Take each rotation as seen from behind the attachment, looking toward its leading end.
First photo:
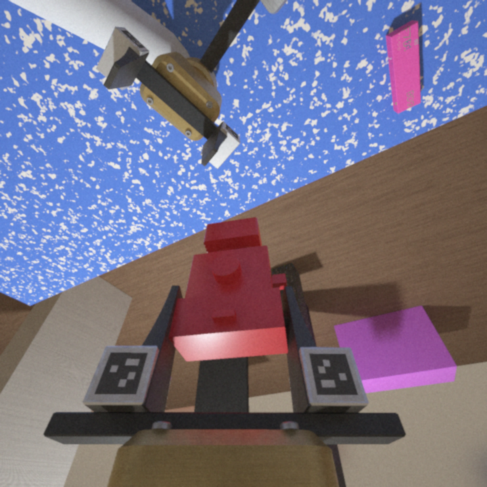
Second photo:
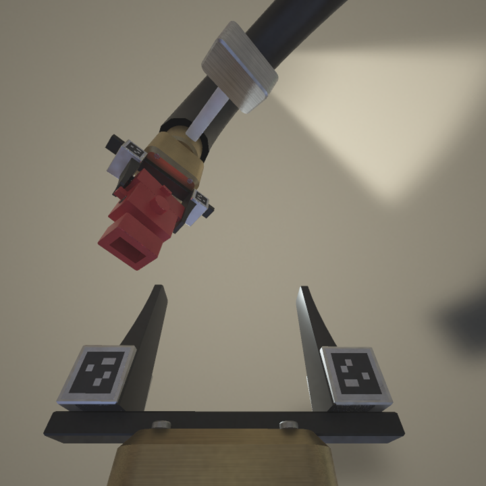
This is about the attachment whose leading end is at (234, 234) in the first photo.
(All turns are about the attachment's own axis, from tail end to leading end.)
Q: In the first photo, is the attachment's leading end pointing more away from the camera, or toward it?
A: away
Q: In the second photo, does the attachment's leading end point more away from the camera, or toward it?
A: toward
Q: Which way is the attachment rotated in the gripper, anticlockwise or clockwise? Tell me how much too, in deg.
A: anticlockwise, 11 degrees
